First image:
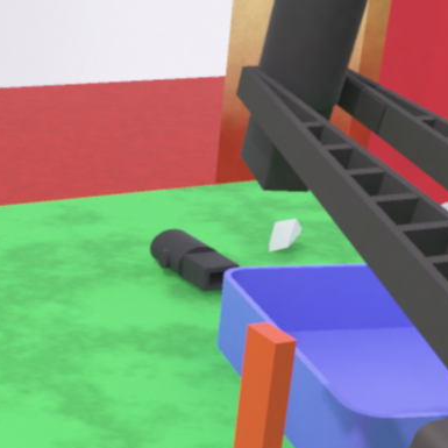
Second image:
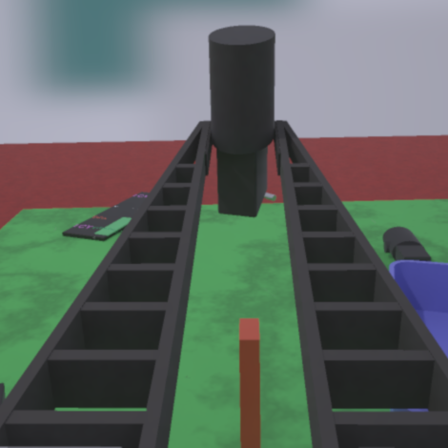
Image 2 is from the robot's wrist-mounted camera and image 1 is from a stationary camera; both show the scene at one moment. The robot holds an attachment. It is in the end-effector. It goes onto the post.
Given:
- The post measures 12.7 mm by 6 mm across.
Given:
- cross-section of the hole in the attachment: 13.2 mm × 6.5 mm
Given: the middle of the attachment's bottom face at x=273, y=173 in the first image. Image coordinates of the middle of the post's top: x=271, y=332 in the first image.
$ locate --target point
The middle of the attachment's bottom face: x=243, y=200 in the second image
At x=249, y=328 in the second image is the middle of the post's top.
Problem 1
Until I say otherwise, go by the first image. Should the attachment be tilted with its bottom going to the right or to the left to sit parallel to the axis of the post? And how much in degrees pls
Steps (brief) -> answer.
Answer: Bottom at x=273, y=173
30 mm back along its center line: x=307, y=45
If it were straight, that would be at x=289, y=37
The difference has a component of 19.1 px to the right
At about 4.7 px/mm, that's 19.1 / 4.7 = 4.1 mm
Its back end leans asin(4.1 / 30) = 8° that way, so its bottom points to the left
Answer: Right, 8°
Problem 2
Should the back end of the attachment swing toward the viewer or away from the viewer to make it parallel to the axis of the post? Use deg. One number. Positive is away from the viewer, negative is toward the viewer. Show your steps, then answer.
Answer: If it were straight, the attachment would be seen about 77° from end-on
It's seen about 66° from end-on
Its back end leans 77 - 66 = 11° toward the viewer, so its bottom points away from the viewer
Answer: 11
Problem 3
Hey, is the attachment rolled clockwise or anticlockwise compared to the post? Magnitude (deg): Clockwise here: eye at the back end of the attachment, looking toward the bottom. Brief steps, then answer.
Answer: Across its bottom, its midline runs from x=250, y=172 to x=296, y=174
Matched to the post, that would run from x=252, y=175 to x=294, y=172
So it's rolled about 12° clockwise
Answer: Clockwise, 12°
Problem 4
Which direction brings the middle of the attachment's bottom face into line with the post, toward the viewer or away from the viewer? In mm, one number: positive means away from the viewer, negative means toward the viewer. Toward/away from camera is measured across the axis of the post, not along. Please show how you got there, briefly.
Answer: The first image: bottom at x=273, y=173, post at x=271, y=332
The second image: bottom at x=243, y=200, post at x=249, y=328
Let g be the gap along the axis, d the offset away from the first image's camera, and s the offset to the right in the first image
s ≈ -4.1 mm
In the first image it looks 36.5 mm out along the axis: 0.93 g + 0.36 d = 36.5
In the second image it looks -1.3 mm across the axis (right is positive): 0.57 d + 0.82 s = -1.3
Solving: g = 37.8 mm, d = 3.6 mm
Answer: -3.6
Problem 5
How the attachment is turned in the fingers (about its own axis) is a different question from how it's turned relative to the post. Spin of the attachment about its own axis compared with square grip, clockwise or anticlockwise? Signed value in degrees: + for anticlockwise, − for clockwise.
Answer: -12
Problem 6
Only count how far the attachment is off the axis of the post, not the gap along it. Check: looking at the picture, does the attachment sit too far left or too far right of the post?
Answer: Too far left
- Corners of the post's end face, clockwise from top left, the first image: x=247, y=324, x=268, y=322, x=296, y=340, x=275, y=343
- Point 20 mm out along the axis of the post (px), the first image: x=281, y=253
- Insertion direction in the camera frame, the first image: [-0.03, 0.89, 0.45]
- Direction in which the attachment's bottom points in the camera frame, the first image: [-0.12, 0.77, 0.62]
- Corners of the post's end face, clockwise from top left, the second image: x=239, y=318, x=258, y=318, x=259, y=339, x=239, y=339
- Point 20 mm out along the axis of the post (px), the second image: x=248, y=264
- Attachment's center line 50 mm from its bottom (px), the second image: x=242, y=37
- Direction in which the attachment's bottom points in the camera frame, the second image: [0.01, 0.94, 0.34]
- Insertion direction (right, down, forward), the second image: [0.01, 0.99, 0.12]
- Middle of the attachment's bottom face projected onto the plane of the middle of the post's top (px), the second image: x=245, y=319
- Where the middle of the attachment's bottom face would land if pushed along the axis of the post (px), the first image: x=255, y=325
